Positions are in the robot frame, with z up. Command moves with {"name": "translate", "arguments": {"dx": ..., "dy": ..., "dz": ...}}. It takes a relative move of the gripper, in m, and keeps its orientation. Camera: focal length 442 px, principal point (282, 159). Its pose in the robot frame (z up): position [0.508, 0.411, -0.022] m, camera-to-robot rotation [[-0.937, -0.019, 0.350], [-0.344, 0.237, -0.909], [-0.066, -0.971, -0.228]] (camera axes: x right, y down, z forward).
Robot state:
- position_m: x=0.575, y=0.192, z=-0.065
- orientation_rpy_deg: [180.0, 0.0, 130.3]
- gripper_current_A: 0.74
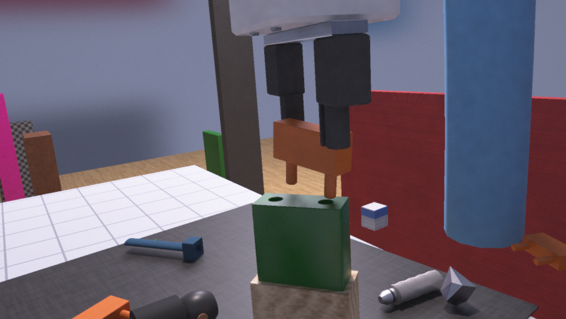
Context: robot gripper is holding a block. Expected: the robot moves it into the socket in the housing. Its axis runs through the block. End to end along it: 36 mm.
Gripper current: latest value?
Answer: 0.74 A

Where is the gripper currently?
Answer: x=0.575, y=0.192, z=-0.065
